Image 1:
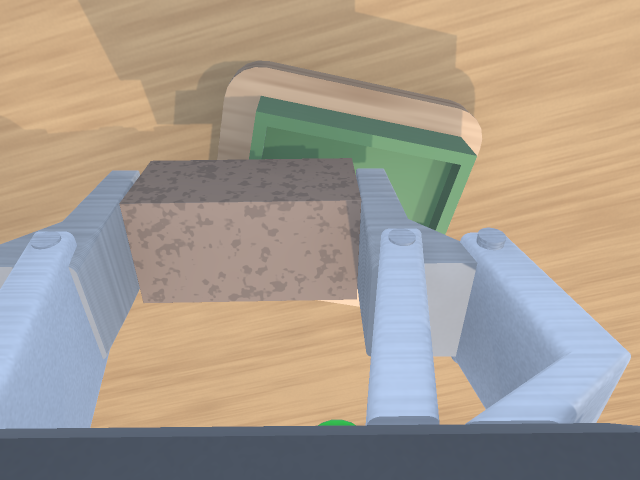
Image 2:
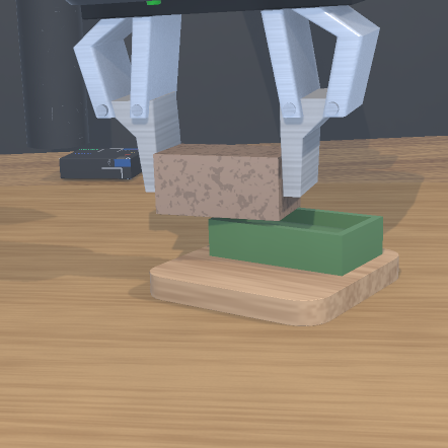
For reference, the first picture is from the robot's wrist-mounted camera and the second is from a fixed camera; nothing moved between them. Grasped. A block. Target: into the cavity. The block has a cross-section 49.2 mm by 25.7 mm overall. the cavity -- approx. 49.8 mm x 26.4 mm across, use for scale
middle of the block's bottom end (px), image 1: [255, 205]
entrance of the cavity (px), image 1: [353, 193]
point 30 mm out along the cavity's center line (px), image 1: [366, 256]
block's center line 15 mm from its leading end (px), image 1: [249, 235]
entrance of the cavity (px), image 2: [294, 217]
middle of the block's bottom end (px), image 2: [228, 209]
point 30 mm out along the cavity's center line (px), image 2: [293, 137]
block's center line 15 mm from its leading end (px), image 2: [227, 171]
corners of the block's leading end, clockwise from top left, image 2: [156, 213], [183, 200], [300, 206], [279, 221]
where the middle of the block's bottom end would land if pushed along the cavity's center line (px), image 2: [228, 215]
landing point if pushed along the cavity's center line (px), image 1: [256, 202]
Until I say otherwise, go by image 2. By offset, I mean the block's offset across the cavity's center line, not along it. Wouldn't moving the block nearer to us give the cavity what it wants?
Yes
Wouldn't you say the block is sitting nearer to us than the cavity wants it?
No
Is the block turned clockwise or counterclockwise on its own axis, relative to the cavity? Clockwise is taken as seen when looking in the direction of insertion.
counterclockwise
